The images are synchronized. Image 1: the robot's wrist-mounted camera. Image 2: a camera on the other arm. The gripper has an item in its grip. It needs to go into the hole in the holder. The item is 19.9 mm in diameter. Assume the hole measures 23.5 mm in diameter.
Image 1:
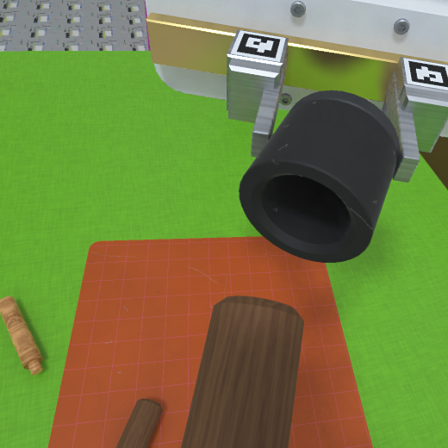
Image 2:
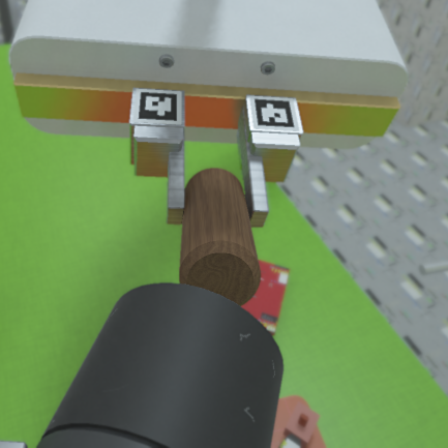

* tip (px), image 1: [260, 305]
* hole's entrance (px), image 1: [301, 217]
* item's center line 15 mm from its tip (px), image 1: [247, 380]
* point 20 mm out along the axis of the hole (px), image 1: [267, 283]
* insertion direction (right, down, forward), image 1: [0.39, -0.66, 0.65]
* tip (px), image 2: [220, 282]
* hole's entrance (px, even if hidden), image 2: [194, 346]
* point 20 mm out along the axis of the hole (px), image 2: [220, 271]
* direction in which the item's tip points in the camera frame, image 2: [0.01, 0.31, -0.95]
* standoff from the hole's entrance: 22.3 mm
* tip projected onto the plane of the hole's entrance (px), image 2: [191, 365]
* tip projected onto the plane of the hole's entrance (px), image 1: [297, 231]
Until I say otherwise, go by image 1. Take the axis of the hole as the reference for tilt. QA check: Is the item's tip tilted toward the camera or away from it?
The tip is tilted 14° toward the camera.
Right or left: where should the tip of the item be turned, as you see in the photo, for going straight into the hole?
right
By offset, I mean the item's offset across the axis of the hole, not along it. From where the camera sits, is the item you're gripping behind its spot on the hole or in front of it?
Behind
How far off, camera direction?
6.1 mm too far from the camera.
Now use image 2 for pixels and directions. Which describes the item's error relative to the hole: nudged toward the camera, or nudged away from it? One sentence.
It's nudged away from the camera.
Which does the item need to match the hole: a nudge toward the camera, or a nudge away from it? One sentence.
It needs a nudge toward the camera.
